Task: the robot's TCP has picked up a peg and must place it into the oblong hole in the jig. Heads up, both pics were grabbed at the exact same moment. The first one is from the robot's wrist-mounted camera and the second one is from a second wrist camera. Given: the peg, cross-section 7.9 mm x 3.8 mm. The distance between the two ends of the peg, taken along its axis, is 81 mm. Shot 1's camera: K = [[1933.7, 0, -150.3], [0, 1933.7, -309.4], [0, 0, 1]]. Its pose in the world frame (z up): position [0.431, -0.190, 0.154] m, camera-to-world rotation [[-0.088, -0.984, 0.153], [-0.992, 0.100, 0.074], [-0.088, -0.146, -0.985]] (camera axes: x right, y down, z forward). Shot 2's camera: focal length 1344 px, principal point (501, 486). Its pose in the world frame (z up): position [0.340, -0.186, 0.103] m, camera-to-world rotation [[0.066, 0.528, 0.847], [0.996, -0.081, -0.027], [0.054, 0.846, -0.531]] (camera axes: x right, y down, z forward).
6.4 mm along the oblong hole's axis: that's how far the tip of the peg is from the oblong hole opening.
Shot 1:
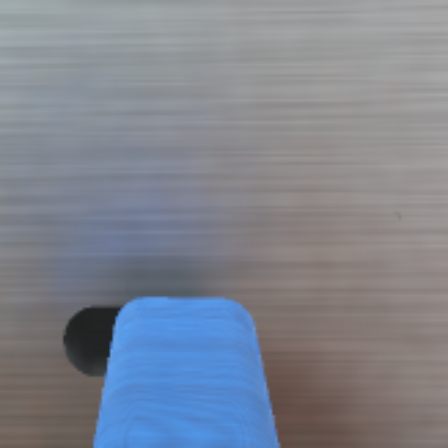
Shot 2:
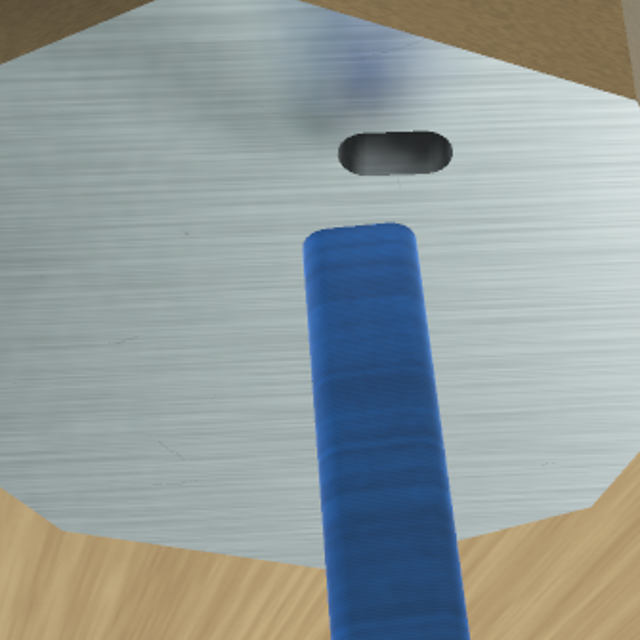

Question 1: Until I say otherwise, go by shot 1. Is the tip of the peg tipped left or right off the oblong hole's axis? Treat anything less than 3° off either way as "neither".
Right

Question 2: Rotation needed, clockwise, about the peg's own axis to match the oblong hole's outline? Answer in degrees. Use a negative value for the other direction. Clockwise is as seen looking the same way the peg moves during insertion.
0

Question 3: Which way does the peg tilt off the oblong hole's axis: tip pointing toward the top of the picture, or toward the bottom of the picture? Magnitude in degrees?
Up, 1°

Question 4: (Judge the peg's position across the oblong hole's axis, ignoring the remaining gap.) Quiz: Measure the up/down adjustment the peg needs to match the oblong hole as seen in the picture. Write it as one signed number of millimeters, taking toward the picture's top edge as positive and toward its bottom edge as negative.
-2 mm

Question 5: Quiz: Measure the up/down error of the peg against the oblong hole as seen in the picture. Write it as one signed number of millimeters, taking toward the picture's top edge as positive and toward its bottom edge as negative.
+2 mm
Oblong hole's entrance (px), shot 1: (131, 341)
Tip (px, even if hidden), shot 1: (184, 330)
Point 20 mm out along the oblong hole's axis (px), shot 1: (153, 415)
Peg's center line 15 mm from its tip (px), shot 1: (185, 388)
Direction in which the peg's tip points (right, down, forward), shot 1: [0.17, 0.13, 0.98]
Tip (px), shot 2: (358, 239)
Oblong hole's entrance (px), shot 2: (395, 153)
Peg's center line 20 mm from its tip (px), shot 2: (383, 478)
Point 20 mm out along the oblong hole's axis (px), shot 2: (399, 379)
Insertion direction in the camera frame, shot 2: [-0.05, -0.85, 0.53]
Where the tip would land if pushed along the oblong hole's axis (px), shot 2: (359, 172)
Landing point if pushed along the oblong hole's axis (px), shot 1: (176, 311)

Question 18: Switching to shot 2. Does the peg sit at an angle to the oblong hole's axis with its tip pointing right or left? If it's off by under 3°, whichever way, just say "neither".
Left

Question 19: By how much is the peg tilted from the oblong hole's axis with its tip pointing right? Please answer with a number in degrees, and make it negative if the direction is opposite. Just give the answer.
-5

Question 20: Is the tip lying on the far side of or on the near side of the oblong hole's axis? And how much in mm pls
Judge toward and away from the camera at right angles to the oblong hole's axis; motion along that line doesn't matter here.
Far side, 2 mm

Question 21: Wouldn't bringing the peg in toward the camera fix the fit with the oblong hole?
Yes
